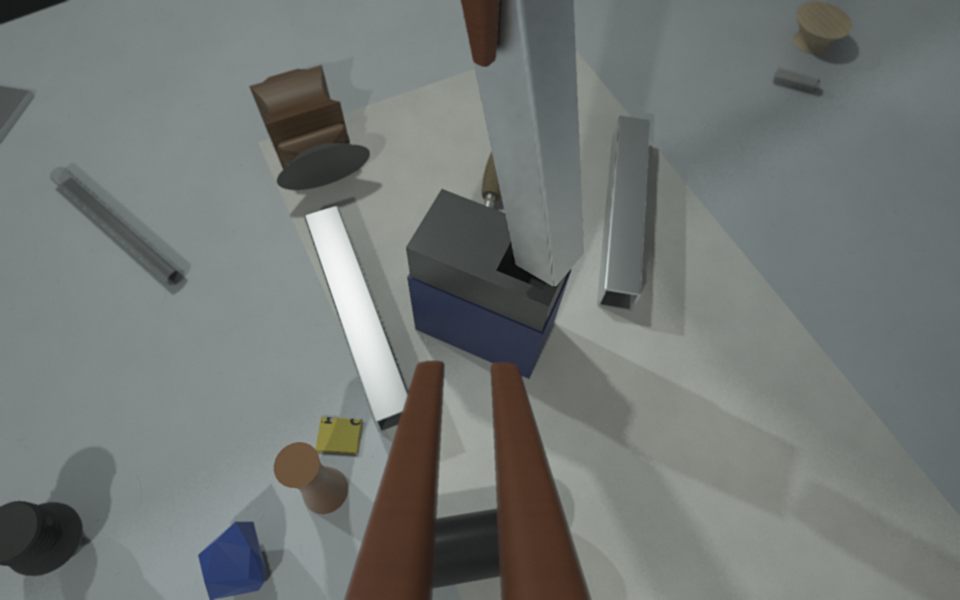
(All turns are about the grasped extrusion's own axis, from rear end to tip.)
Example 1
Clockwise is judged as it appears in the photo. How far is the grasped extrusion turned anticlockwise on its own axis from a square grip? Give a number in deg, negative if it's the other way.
0
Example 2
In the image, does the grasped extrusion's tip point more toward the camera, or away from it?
Away
